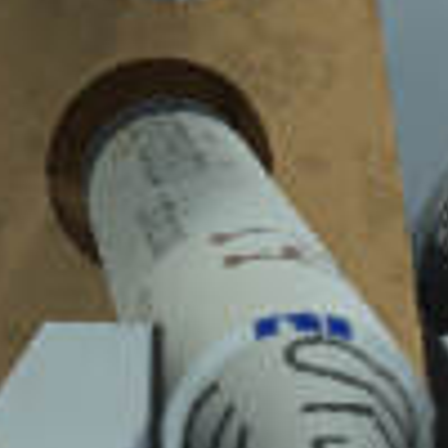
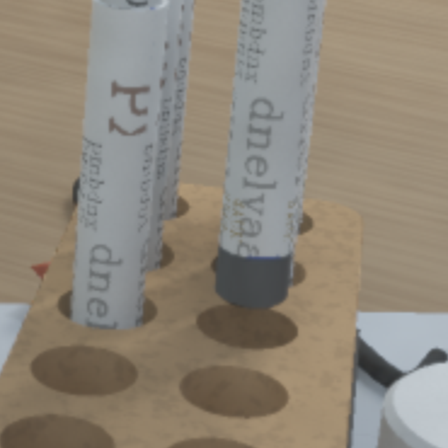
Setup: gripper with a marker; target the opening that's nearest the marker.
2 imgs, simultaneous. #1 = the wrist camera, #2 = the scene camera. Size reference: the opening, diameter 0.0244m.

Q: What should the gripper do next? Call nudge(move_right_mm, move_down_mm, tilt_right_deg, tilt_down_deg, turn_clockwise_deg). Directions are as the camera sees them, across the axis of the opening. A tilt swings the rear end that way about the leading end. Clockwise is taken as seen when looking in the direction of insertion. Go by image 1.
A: nudge(0.0, 0.5, 0, 0, 0)
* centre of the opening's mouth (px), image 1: [159, 170]
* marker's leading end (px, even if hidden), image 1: [165, 177]
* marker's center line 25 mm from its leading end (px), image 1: [185, 218]
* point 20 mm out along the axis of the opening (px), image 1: [174, 201]
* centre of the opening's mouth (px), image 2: [247, 326]
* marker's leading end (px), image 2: [250, 295]
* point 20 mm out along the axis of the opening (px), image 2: [255, 249]
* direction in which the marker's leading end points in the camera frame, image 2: [-0.05, 0.94, 0.34]
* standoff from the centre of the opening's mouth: 8 mm
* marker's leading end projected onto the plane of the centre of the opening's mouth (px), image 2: [247, 325]
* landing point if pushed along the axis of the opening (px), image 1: [159, 166]
